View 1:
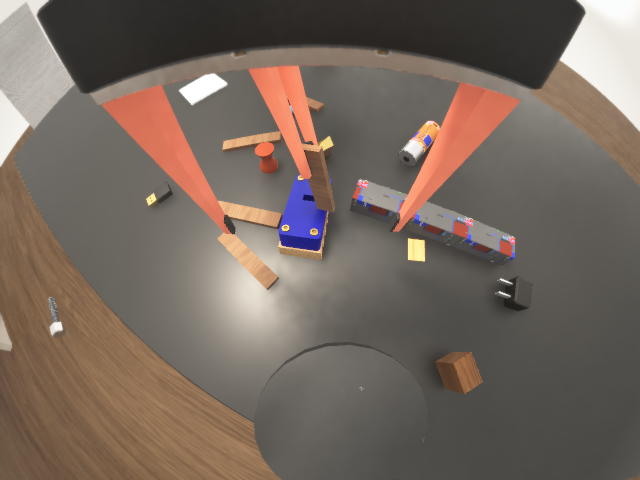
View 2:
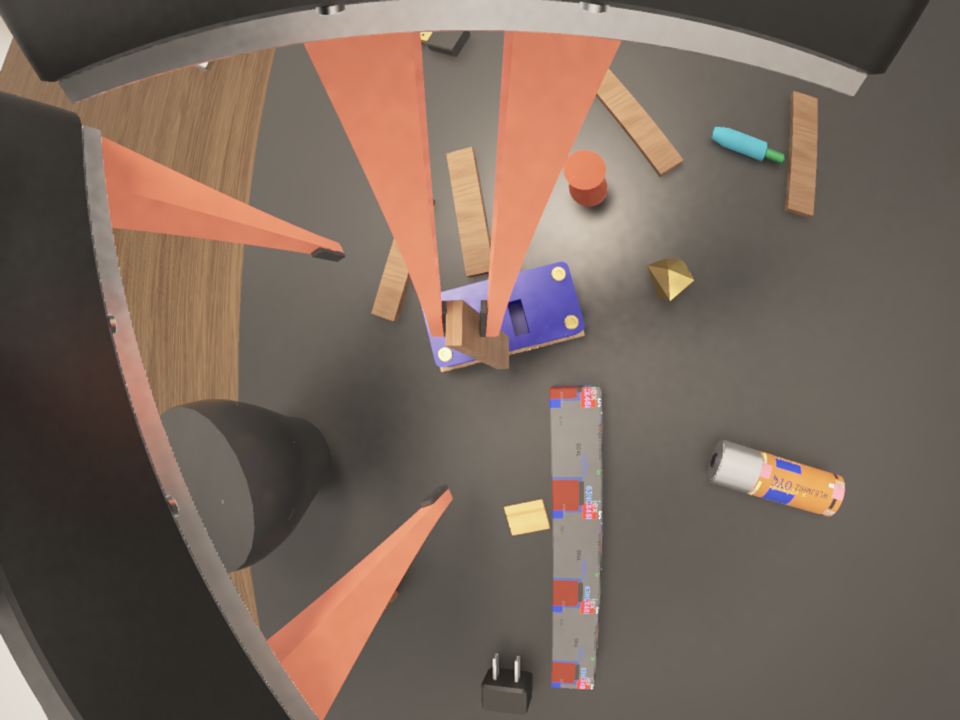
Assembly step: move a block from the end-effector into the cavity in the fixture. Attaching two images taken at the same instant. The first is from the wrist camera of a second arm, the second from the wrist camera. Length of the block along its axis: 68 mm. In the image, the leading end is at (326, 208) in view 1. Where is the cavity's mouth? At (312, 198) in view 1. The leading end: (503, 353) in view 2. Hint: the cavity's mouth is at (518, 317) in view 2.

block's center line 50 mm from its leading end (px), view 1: (315, 167)
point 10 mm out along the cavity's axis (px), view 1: (311, 190)
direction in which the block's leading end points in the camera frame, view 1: [0.17, 0.45, 0.88]
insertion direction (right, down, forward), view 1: [-0.01, 0.56, 0.83]
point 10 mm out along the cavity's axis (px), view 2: (517, 315)
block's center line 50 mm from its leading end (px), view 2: (471, 333)
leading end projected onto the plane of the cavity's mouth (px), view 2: (503, 353)
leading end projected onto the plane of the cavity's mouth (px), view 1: (326, 209)

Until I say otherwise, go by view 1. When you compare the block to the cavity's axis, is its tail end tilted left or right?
left

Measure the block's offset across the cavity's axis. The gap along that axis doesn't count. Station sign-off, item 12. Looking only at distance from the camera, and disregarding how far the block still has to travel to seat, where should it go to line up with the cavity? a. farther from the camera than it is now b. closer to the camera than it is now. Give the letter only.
a

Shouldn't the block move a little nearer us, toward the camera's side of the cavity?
No

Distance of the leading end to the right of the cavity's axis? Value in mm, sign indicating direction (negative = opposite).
12.2

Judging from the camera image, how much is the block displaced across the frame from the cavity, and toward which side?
12.2 mm toward the right

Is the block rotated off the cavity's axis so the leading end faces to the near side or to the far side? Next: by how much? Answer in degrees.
far side, 7°

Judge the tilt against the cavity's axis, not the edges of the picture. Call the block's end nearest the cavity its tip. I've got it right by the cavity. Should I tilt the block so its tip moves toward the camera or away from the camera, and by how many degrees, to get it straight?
Tip toward the camera, 7°

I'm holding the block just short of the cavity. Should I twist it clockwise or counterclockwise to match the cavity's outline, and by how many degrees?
Counterclockwise, 13 degrees.

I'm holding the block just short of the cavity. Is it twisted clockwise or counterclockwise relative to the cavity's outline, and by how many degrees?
Clockwise, 13 degrees.
